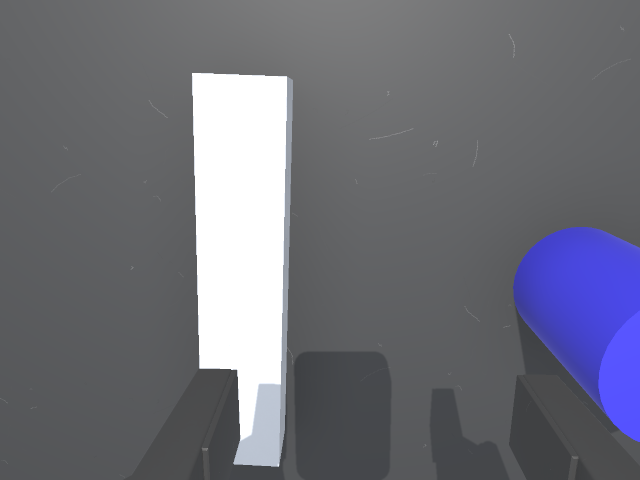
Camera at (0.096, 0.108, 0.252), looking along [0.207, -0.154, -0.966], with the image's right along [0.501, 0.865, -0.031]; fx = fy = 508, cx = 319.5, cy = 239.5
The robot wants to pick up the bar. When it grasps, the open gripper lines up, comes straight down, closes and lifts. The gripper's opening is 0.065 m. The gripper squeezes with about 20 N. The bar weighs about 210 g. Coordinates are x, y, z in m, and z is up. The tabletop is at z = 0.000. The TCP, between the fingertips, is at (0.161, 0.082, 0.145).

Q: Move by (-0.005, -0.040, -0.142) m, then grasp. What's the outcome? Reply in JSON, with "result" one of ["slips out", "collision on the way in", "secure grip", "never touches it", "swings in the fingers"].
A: {"result": "collision on the way in"}

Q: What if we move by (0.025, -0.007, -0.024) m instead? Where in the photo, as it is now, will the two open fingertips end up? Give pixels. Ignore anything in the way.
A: (278, 432) and (498, 437)

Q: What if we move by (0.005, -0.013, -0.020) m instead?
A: (224, 399) and (455, 403)

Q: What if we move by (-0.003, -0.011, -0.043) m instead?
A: (229, 336) and (431, 340)

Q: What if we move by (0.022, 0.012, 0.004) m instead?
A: (327, 465) and (605, 471)

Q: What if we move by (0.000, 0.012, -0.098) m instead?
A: (305, 261) and (460, 262)

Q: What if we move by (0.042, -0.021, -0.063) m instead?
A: (282, 419) and (453, 423)

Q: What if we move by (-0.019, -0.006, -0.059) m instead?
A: (227, 273) and (415, 275)
